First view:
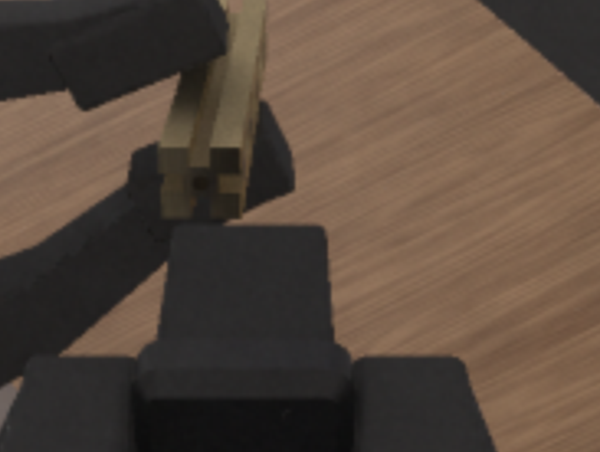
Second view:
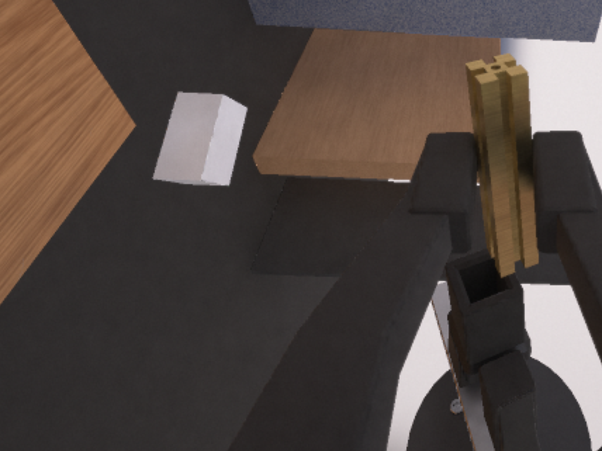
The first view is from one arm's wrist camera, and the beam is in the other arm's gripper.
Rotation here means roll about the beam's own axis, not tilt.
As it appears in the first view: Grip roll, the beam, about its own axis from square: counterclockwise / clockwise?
clockwise

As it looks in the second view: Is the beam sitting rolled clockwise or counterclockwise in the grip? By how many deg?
counterclockwise, 23 degrees

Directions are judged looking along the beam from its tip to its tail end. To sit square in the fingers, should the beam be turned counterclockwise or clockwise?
counterclockwise
